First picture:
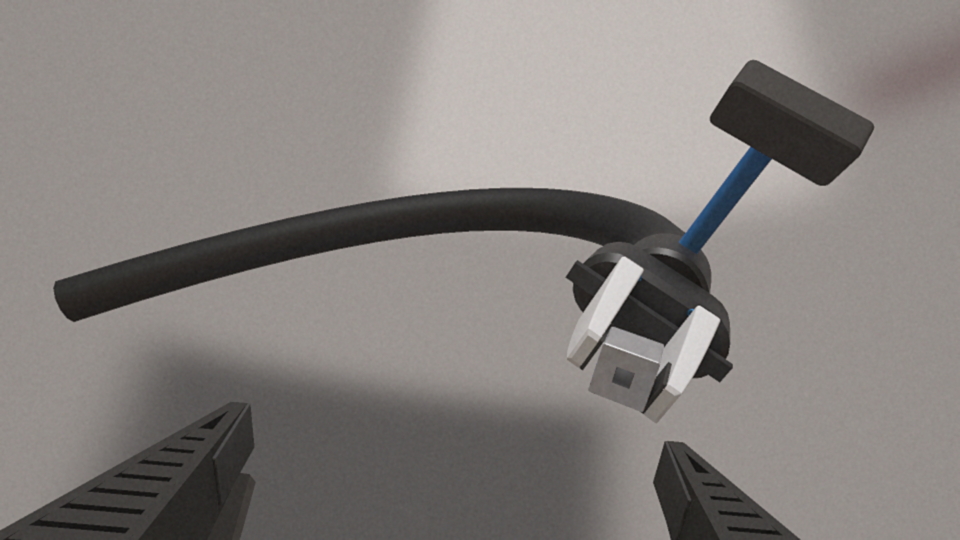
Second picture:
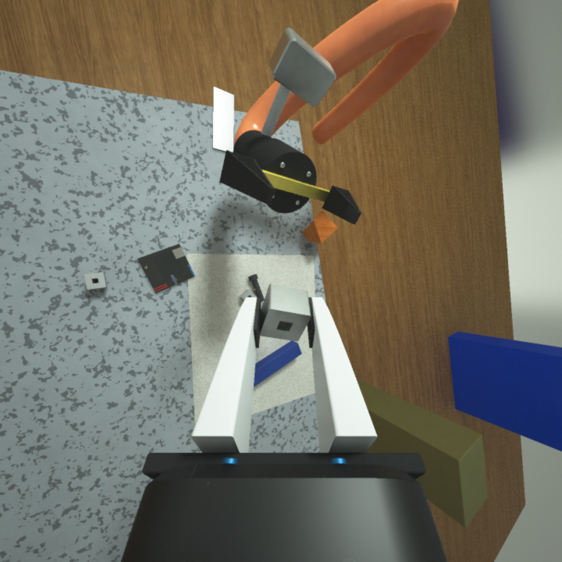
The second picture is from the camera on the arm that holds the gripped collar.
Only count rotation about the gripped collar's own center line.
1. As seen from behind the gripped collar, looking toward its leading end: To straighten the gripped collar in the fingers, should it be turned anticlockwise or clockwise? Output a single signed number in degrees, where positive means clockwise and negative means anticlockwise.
-16
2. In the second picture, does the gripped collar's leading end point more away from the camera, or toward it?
away
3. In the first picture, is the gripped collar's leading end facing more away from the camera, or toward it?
toward
